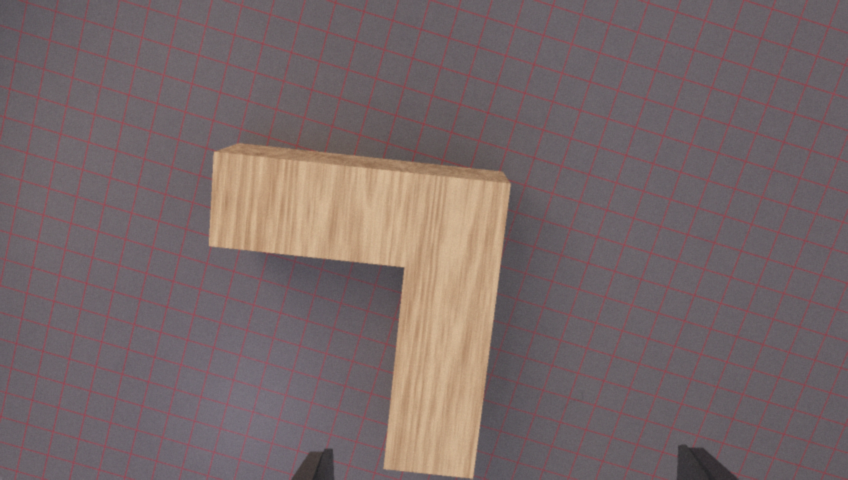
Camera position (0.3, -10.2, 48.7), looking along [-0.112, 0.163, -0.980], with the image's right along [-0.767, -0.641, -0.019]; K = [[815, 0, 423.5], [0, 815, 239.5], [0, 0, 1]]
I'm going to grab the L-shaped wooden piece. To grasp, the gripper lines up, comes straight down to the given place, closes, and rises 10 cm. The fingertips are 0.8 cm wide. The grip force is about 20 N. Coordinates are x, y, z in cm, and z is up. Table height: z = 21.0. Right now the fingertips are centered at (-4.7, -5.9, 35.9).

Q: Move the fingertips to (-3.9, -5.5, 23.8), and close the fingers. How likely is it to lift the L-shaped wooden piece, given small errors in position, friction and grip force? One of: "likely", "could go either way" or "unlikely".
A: likely

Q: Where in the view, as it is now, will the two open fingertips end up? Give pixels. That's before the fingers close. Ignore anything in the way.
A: (355, 281) and (539, 278)
